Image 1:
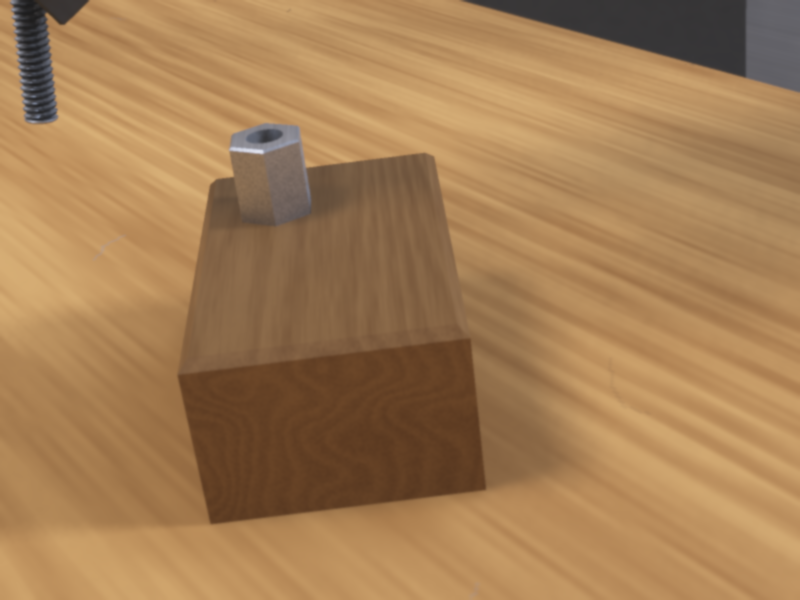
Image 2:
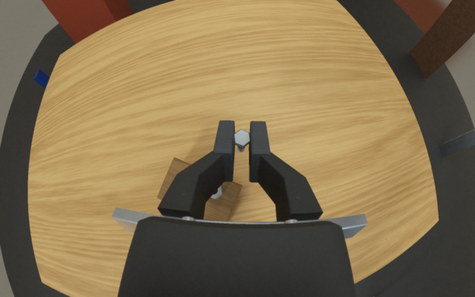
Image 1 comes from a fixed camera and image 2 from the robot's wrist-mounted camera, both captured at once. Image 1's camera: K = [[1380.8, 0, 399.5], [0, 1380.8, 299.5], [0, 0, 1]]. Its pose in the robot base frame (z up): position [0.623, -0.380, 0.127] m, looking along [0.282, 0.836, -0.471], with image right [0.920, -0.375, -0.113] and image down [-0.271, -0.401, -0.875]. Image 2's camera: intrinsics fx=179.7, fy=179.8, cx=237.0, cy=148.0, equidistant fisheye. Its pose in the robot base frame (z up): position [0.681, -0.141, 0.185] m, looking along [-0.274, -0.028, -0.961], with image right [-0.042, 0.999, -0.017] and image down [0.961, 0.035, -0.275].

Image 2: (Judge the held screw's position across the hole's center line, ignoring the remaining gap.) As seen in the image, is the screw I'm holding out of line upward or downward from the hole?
upward
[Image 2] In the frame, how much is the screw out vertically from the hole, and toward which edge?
33 mm, toward the top edge
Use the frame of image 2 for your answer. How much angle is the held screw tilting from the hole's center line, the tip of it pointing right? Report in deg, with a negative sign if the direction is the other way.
-1
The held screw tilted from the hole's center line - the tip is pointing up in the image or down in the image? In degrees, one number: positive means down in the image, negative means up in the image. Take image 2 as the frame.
-7
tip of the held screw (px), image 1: [41, 119]
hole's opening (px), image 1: [264, 136]
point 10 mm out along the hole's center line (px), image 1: [254, 80]
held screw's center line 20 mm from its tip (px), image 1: [28, 5]
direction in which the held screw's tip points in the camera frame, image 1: [0.00, 0.91, 0.42]
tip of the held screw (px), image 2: [240, 148]
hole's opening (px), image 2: [213, 190]
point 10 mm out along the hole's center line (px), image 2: [211, 189]
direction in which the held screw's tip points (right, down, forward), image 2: [0.00, 0.15, 0.99]
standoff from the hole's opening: 5 mm
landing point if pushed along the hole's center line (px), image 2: [240, 150]
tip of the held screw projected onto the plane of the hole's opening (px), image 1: [48, 147]
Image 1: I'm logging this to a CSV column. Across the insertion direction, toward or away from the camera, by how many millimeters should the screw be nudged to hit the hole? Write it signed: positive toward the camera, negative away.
15
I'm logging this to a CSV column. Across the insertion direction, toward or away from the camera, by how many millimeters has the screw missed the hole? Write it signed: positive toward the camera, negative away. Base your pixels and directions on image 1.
-15
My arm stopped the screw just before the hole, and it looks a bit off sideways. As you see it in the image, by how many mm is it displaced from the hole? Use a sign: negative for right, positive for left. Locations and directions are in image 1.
+37 mm
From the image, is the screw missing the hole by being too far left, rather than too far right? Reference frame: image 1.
Yes
